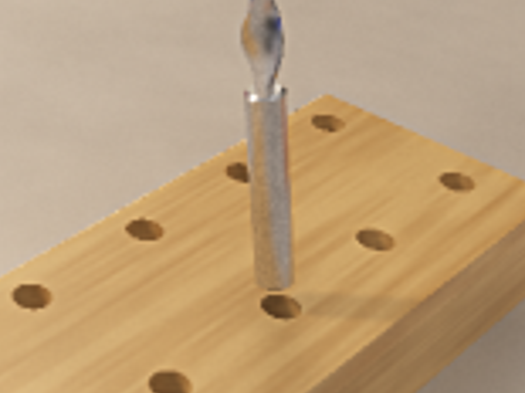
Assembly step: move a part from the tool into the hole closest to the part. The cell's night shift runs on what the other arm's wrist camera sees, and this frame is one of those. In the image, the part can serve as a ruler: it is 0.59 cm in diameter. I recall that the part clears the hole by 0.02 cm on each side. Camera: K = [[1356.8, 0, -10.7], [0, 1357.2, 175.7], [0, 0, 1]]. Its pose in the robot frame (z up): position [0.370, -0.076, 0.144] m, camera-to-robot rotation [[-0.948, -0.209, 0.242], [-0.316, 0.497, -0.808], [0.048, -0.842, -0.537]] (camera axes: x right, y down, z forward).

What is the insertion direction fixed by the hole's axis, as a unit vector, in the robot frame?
[0.00, 0.00, -1.00]

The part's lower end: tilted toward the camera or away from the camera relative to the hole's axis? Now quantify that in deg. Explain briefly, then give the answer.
If it were straight, the part would be seen about 55° from end-on
It's seen about 56° from end-on
Its top leans 56 - 55 = 1° away from the camera, so its lower end points toward the camera
So: toward, 1°

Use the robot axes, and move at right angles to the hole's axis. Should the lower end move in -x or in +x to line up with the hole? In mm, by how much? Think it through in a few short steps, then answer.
Move right ≈ 1.6 mm, along [-1.00, -0.03, 0.00]
Move away from the camera ≈ -1.0 mm, along [0.03, -1.00, 0.00]
x: 1.6 × -1.0 + -1.0 × 0.03 = -1.6 mm
So: -x, 1.6 mm

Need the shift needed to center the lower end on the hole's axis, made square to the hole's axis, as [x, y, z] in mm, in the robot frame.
[-1.6, 0.9, 0.0]

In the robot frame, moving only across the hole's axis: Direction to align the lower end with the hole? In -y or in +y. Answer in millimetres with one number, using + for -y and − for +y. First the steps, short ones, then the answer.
Move right ≈ 1.6 mm, along [-1.00, -0.03, 0.00]
Move away from the camera ≈ -1.0 mm, along [0.03, -1.00, 0.00]
y: 1.6 × -0.03 + -1.0 × -1.0 = 1.0 mm
So: -1.0

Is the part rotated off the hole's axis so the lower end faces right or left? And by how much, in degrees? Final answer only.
right, 12°

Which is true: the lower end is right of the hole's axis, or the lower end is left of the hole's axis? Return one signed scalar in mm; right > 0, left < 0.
-1.6

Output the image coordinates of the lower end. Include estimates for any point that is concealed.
(275, 282)

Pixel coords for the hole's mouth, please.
(281, 306)

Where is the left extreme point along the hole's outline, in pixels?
(260, 302)

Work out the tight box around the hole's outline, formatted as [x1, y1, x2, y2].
[260, 293, 302, 319]

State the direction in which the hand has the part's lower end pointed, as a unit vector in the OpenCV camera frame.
[0.14, 0.87, 0.47]

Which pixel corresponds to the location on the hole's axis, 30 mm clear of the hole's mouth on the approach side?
(316, 136)

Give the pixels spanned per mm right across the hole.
6.8

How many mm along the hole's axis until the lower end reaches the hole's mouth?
3.4 mm

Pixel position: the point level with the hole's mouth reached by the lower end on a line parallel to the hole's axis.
(271, 300)
